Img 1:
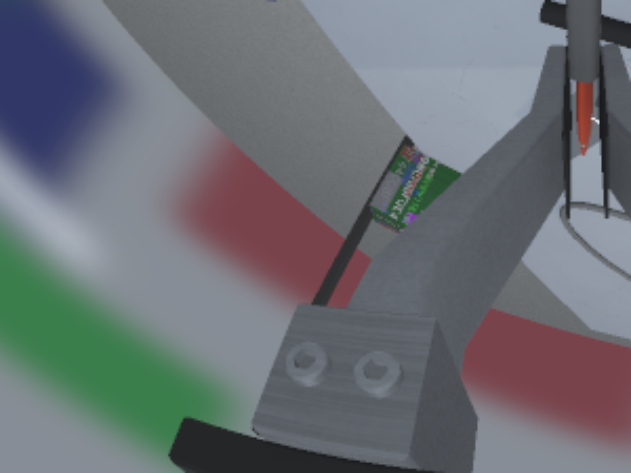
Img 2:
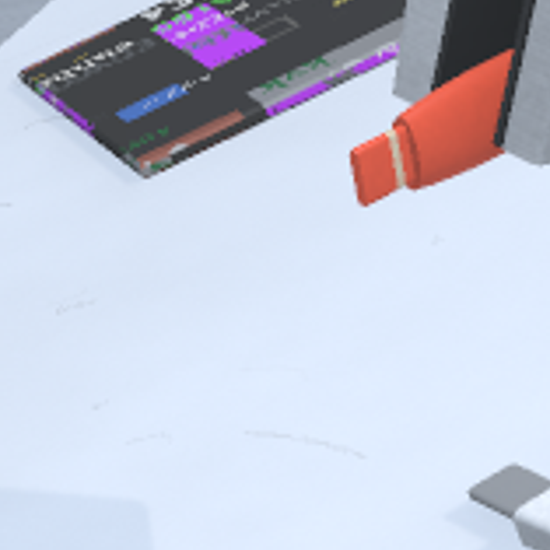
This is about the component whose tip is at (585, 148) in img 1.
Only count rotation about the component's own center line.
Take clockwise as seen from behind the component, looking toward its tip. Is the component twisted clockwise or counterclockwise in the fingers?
clockwise
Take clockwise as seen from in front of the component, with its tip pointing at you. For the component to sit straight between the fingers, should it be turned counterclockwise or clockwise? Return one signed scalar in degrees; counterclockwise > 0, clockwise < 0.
-15
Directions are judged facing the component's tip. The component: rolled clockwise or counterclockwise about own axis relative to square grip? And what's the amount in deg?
counterclockwise, 15°
